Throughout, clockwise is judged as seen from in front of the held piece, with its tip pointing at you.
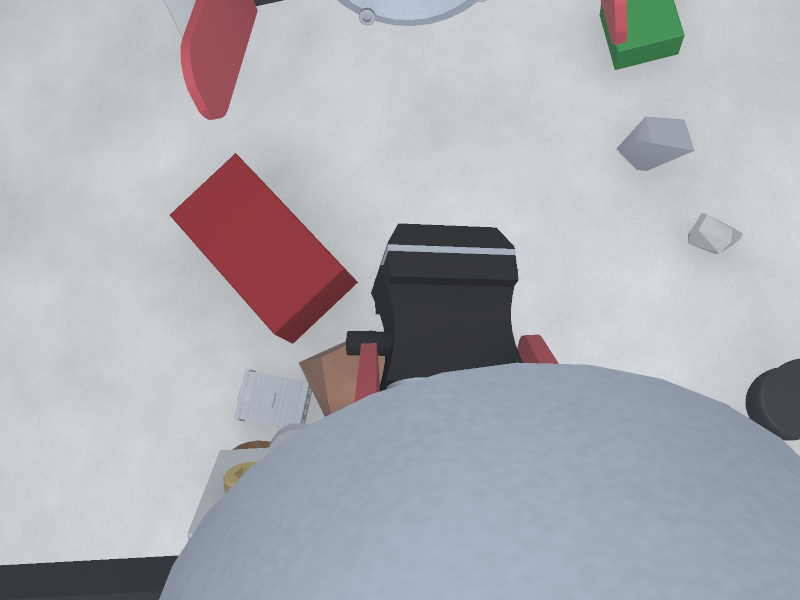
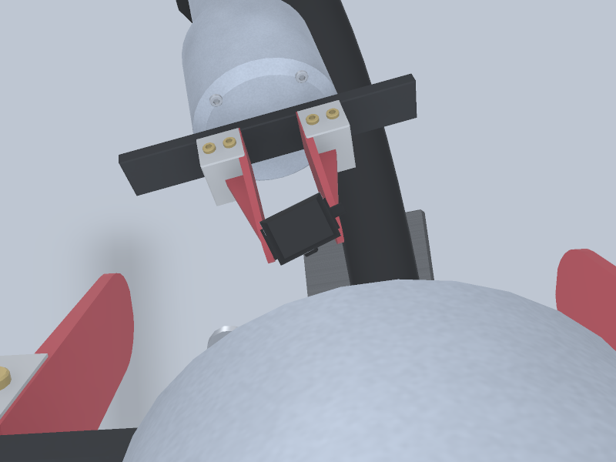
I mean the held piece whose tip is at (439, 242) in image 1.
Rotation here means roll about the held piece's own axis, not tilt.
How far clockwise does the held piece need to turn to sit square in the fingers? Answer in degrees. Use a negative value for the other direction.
10.6
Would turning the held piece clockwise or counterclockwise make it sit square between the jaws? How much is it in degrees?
Clockwise, 10.6 degrees
